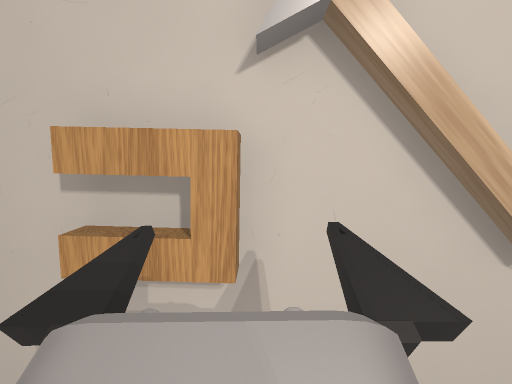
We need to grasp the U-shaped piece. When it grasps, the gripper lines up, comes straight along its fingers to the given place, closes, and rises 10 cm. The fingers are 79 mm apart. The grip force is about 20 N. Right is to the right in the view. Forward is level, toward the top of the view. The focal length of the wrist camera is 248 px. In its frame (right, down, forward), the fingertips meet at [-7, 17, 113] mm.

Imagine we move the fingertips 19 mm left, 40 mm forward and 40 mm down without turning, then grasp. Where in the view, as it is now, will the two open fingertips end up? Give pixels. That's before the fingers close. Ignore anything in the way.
[147, 147] and [278, 144]

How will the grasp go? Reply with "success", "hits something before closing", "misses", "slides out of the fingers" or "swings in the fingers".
hits something before closing

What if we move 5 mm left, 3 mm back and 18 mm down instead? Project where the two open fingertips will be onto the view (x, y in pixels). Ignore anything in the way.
[158, 225] and [307, 222]

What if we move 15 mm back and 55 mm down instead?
[189, 229] and [304, 227]

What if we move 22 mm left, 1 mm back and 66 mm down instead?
[162, 207] and [271, 205]
